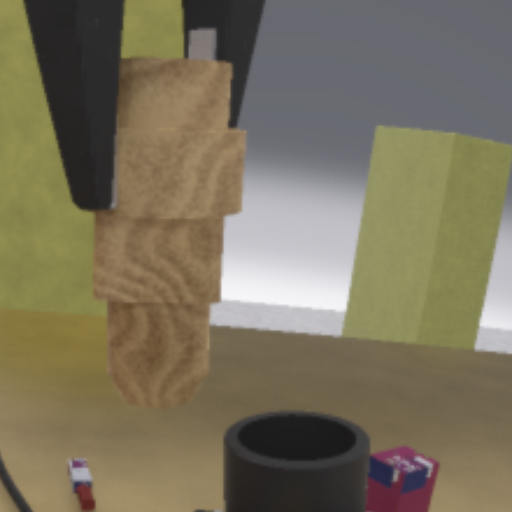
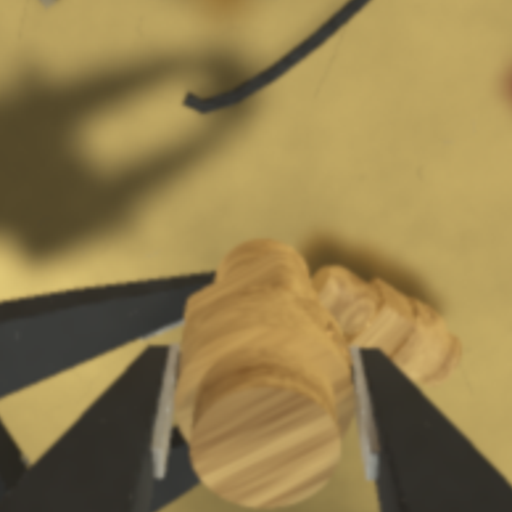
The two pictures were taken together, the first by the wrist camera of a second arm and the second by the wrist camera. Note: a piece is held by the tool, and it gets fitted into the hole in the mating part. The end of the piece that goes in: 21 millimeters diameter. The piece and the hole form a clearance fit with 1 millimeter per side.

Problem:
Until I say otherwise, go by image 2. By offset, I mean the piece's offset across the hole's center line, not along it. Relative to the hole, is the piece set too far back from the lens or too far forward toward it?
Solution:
Too far forward toward the lens, 32 mm.
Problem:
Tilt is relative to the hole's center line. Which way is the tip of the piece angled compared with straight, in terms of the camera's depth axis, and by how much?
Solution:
Toward the camera, 2°
